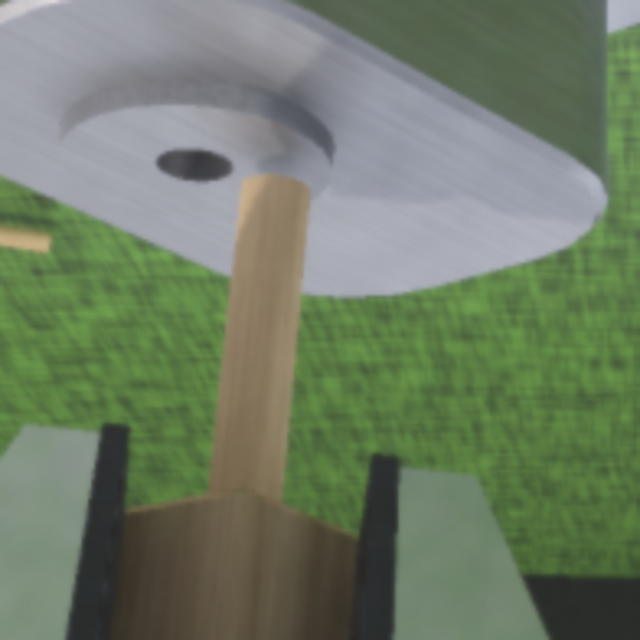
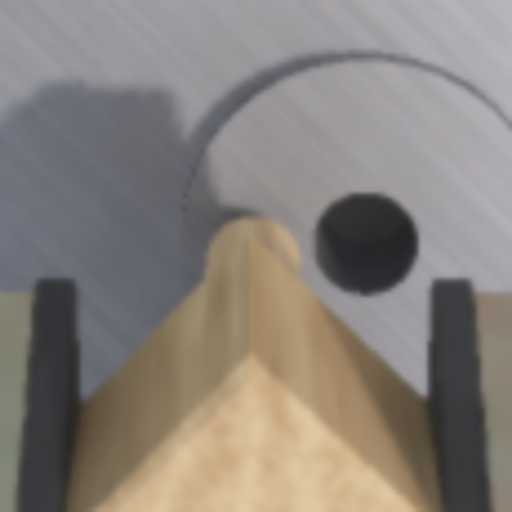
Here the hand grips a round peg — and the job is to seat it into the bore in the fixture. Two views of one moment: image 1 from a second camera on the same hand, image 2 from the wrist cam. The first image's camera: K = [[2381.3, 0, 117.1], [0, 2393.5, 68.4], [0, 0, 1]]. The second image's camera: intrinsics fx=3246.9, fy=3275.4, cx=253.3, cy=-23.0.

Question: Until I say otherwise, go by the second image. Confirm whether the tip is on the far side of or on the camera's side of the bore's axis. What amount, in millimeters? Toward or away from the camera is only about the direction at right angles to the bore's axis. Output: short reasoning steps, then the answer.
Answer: The second image: tip at (253, 263), bore at (365, 243)
The first image: tip at (276, 189), bore at (194, 165)
Let g be the gap along the axis, d the offset away from the second image's camera, and s the offset to the right in the second image
s ≈ -5.1 mm
In the second image it looks 0.9 mm out along the axis: 0.26 g + 0.96 d + 0.06 s = 0.9
In the first image it looks 1.0 mm out along the axis: 0.91 g - 0.41 d - 0.01 s = 1.0
Solving: g = 1.4 mm, d = 0.9 mm
Final answer: 0.9 mm to the far side

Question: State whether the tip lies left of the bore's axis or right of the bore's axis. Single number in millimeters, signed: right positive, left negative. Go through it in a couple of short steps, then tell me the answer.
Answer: Tip at (253, 263), bore at (365, 243)
Gap along the axis ≈ 1.5 mm
Pushed straight in, it lands at (254, 254)
Its miss has a component of 110.4 px left
Scale that way ≈ 21.45 px/mm
Offset = 110.4 / 21.45 = 5.1 mm
Final answer: -5.1

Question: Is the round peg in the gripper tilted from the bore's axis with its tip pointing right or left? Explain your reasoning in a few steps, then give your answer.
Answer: Tip at (253, 263)
30 mm back along its center line: (253, 483)
If it were straight, that would be at (226, 479)
The difference has a component of 26.9 px right
At about 26.92 px/mm, that's 26.9 / 26.92 = 1.0 mm
Its back end leans asin(1.0 / 30) = 2° that way, so its tip points left
Final answer: Left

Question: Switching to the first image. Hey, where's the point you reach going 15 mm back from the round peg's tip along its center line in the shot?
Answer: (252, 419)

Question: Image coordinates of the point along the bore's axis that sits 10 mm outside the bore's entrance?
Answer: (182, 315)

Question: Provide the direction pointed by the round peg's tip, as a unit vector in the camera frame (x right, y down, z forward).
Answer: [0.12, -0.89, 0.44]

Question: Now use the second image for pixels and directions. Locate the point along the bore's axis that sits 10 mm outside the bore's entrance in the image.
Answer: (366, 304)

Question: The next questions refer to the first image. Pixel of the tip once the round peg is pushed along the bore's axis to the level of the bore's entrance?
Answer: (277, 167)
